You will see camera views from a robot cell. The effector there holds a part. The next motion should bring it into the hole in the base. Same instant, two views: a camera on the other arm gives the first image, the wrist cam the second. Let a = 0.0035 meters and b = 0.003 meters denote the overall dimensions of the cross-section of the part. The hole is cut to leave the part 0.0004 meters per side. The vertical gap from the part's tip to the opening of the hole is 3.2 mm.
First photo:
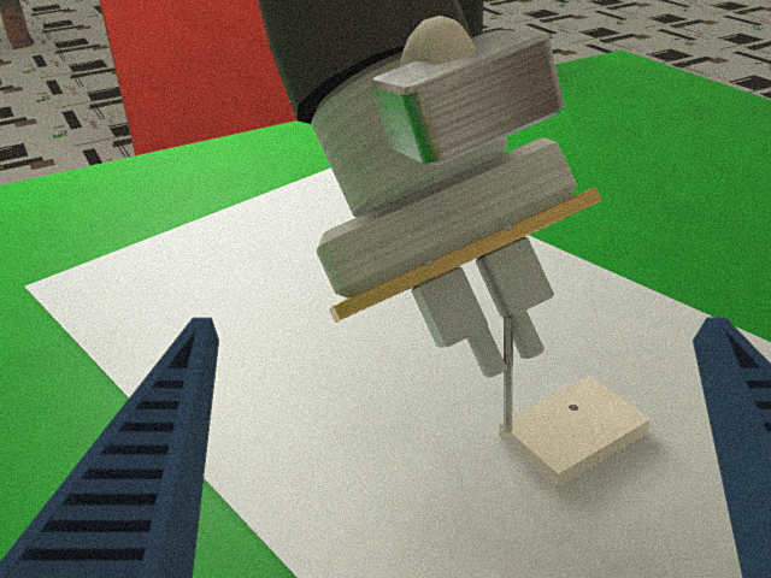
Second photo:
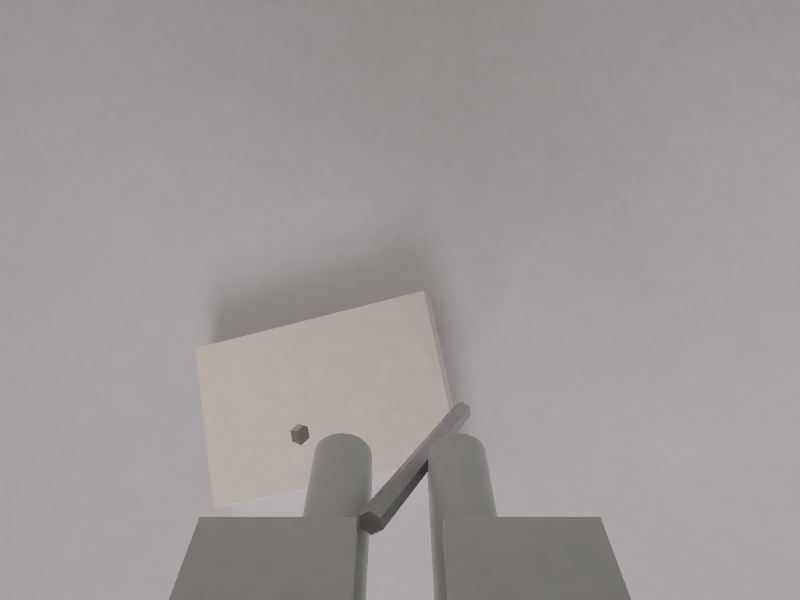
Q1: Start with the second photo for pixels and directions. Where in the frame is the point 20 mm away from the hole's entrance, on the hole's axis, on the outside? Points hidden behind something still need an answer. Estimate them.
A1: (257, 431)
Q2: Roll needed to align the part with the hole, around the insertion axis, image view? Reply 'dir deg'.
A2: ccw 13.4
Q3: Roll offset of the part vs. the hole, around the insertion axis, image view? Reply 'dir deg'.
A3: cw 13.4
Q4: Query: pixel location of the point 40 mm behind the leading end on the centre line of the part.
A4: (389, 499)
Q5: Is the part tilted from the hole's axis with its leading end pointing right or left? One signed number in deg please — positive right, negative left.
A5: 7.4
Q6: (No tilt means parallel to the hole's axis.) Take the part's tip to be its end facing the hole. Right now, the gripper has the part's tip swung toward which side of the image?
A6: Right
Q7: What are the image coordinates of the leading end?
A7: (462, 410)
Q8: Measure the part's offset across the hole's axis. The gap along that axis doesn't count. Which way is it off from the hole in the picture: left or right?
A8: Right
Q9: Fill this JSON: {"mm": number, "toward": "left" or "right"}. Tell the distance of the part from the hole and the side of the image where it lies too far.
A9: {"mm": 33.3, "toward": "right"}
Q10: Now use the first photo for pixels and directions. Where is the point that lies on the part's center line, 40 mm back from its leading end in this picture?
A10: (508, 333)
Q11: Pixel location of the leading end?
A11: (508, 431)
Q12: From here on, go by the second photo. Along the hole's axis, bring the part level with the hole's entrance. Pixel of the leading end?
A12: (464, 411)
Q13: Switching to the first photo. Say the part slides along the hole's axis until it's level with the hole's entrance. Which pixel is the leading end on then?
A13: (507, 437)
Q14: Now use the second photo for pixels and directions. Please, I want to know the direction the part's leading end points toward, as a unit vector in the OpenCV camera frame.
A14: [0.33, -0.13, 0.94]
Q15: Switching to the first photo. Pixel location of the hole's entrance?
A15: (573, 407)
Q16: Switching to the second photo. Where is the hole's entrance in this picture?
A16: (299, 434)
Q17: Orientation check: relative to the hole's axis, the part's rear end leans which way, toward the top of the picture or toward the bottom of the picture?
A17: Down
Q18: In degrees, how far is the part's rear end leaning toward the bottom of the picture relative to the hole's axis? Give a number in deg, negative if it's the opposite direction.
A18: 19.4
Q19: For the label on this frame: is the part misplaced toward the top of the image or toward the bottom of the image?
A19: Top
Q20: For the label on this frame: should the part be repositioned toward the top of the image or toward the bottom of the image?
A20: Bottom
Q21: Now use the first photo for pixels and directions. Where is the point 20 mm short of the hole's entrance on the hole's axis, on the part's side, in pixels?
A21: (578, 370)
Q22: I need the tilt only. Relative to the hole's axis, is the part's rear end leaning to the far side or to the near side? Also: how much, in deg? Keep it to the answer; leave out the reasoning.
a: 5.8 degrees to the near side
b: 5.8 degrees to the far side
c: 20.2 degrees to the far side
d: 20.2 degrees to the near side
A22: c
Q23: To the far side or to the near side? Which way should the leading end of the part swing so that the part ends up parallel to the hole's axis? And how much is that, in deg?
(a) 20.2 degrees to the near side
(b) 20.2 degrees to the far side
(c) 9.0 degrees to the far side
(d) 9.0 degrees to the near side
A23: b
